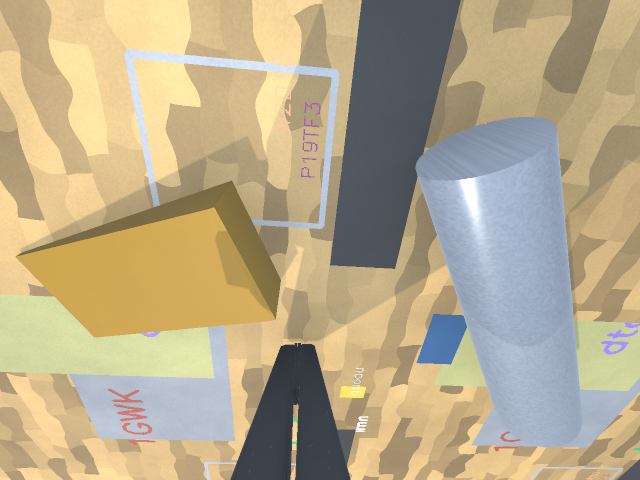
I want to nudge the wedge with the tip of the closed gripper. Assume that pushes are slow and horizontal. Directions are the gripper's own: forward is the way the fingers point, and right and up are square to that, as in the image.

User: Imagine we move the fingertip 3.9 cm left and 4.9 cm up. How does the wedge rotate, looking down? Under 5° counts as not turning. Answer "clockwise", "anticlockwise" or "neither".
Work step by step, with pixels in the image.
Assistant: The push goes from (298, 350) to (193, 267).
In the image, it goes mostly left.
The center of mass is at (174, 270).
The push's line passes above the center of mass.
Pushing left, above the center of mass, turns it counterclockwise.
Answer: anticlockwise
